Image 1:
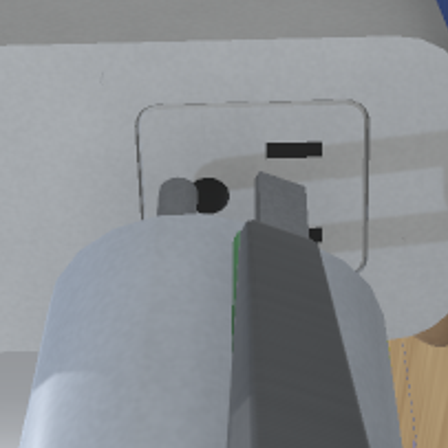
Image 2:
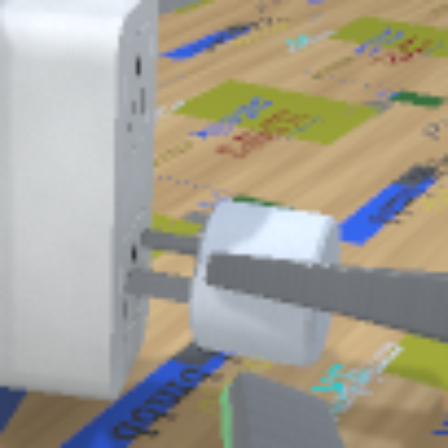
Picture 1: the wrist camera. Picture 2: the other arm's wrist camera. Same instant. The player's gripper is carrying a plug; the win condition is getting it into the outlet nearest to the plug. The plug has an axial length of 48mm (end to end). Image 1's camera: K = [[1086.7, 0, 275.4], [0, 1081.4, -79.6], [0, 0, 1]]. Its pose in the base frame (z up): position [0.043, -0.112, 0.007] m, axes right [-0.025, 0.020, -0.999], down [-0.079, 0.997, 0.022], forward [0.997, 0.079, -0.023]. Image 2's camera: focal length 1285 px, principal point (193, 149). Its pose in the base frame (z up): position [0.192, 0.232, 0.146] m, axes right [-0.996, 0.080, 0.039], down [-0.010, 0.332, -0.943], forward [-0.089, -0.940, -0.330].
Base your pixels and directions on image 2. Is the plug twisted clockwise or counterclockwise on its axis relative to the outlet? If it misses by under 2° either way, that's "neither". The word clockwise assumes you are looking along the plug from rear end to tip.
clockwise
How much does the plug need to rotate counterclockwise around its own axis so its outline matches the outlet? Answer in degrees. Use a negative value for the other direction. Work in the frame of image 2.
25
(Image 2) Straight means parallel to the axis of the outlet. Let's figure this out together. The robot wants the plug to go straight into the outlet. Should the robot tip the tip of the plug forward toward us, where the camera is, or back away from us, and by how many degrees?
Forward toward us, 7 degrees.
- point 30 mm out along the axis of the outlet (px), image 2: (249, 288)
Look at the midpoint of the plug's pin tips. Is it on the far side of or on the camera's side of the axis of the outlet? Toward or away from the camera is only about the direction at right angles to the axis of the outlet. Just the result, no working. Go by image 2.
camera's side
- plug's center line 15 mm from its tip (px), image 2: (195, 270)
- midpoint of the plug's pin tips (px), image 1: (221, 204)
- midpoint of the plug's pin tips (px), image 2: (138, 261)
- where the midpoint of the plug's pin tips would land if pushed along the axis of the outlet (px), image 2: (133, 260)
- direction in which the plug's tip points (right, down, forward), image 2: [-0.95, -0.13, 0.29]
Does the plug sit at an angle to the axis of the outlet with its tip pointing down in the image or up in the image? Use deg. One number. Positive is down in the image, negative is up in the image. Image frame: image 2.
-3
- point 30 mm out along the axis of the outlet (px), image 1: (257, 364)
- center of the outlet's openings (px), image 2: (133, 274)
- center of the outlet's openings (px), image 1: (254, 194)
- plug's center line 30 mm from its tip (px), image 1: (215, 408)
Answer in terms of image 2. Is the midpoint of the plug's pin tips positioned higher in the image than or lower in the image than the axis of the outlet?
higher
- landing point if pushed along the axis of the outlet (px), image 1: (222, 197)
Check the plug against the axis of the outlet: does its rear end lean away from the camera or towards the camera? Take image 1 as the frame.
away
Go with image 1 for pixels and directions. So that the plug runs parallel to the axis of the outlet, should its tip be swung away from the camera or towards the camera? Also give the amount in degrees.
away, 8°
